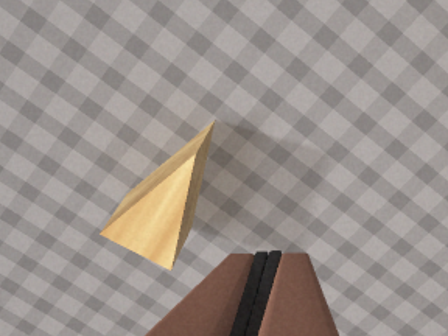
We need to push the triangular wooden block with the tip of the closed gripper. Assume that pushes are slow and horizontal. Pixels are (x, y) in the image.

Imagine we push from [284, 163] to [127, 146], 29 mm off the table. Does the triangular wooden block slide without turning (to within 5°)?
No
